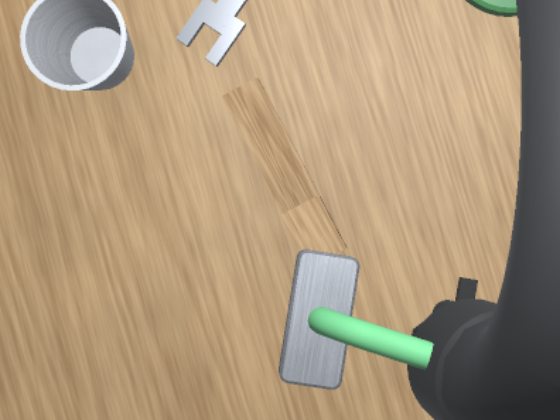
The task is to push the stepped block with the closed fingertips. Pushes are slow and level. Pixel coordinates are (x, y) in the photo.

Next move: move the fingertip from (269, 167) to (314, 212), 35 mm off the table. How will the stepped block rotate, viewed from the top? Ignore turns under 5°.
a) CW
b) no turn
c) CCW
b
